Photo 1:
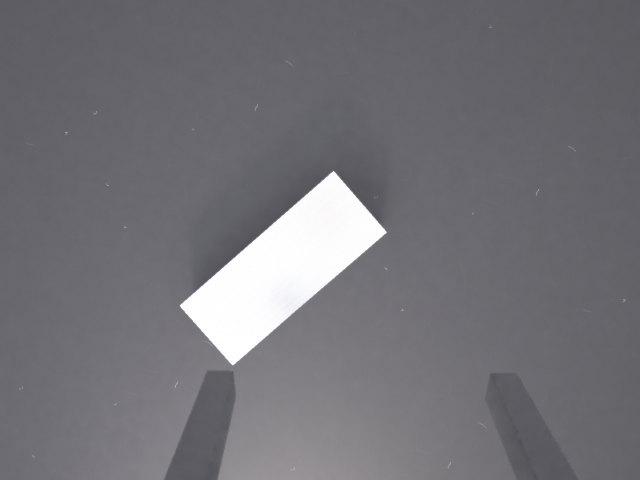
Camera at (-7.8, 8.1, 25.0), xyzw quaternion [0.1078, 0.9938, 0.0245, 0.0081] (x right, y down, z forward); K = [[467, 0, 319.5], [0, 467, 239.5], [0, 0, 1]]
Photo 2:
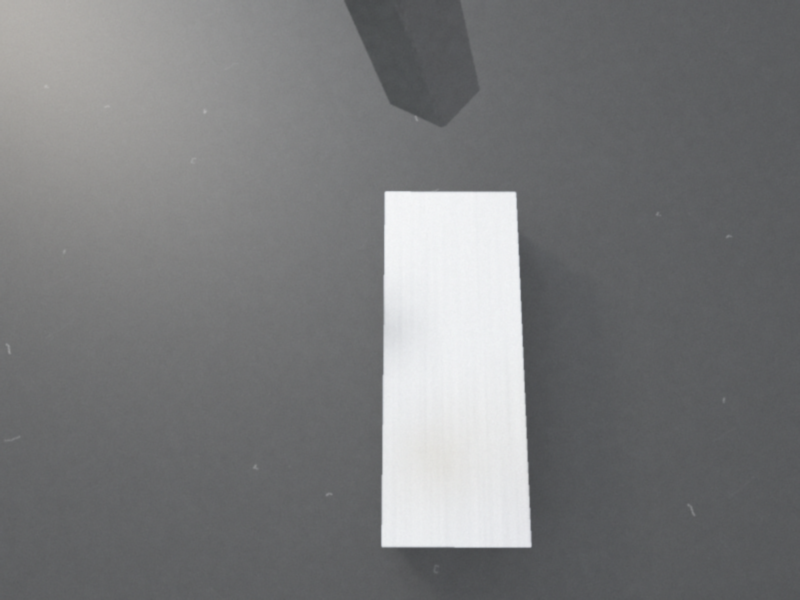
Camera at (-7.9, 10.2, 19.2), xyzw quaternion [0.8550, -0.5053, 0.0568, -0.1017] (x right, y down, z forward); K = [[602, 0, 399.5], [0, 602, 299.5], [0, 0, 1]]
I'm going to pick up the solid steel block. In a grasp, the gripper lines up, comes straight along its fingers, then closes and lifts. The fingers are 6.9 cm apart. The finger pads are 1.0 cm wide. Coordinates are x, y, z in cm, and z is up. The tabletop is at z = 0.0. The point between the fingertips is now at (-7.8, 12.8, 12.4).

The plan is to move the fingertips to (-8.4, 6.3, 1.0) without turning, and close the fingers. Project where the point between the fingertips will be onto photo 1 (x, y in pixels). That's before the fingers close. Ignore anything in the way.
(329, 179)

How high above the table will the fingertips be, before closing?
1.0 cm

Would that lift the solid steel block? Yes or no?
No
